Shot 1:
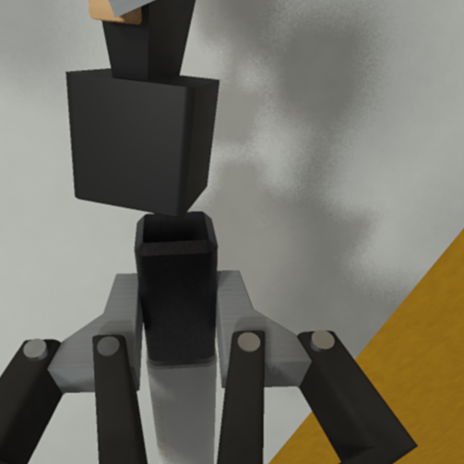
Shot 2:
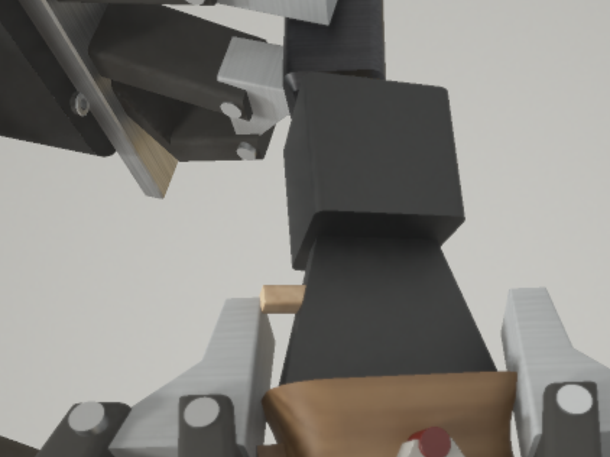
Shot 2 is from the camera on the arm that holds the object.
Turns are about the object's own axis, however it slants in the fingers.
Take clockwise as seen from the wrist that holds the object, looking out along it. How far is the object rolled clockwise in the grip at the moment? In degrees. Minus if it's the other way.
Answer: 18.6

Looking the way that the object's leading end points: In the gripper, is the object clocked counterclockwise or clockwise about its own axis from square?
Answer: clockwise

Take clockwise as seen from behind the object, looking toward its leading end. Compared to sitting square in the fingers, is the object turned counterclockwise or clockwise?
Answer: clockwise
